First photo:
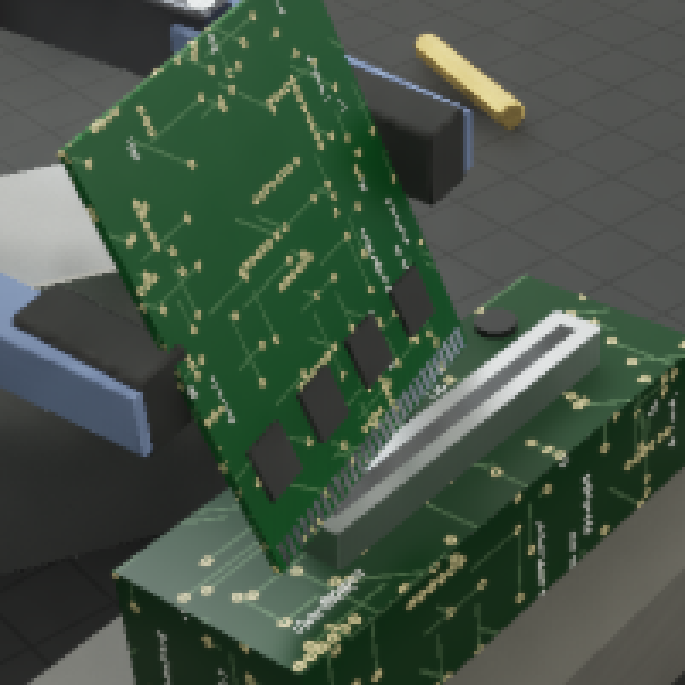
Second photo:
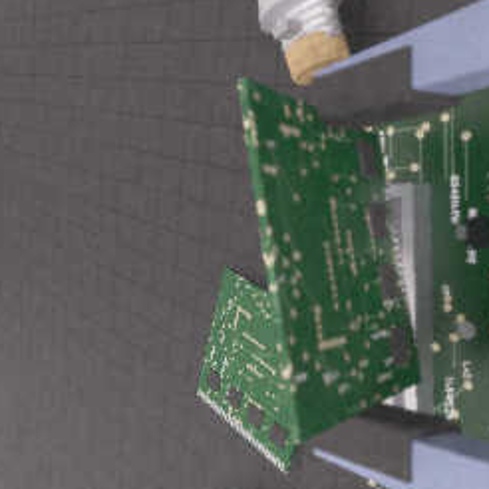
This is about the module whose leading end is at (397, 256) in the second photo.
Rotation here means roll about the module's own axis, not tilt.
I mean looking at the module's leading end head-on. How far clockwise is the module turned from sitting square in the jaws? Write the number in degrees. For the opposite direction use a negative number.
+9

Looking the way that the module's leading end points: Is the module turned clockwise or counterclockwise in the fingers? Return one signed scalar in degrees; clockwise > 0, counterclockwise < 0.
-9

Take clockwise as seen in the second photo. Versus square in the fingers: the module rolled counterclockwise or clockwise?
Counterclockwise

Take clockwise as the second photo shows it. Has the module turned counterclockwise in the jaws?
Yes
